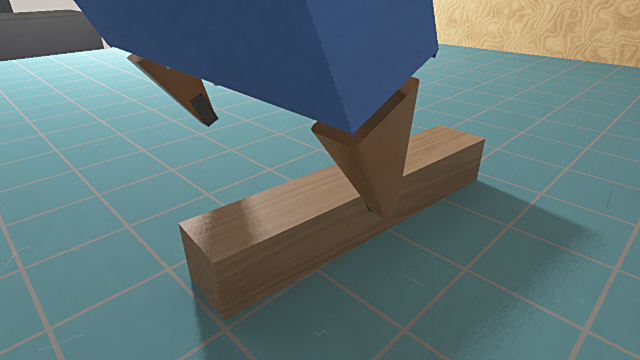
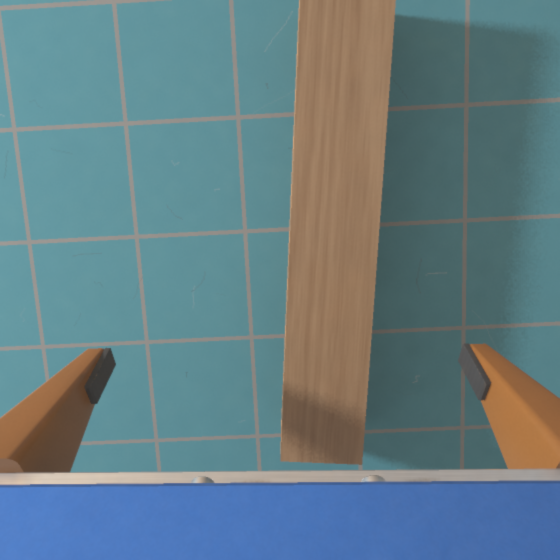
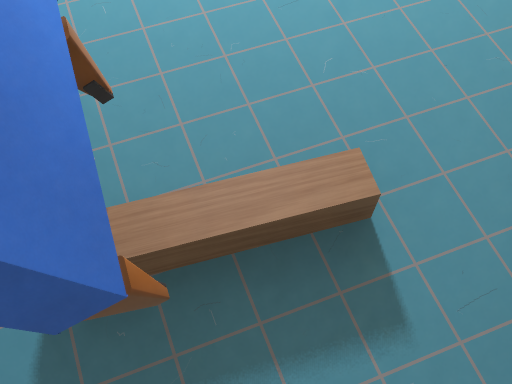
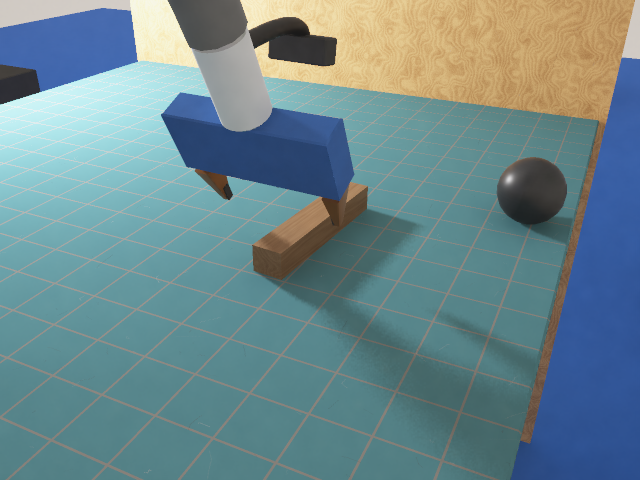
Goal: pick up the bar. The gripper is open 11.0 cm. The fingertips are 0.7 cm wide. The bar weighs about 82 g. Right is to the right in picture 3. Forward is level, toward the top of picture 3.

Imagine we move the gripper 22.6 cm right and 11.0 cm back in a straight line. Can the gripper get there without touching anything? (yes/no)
no
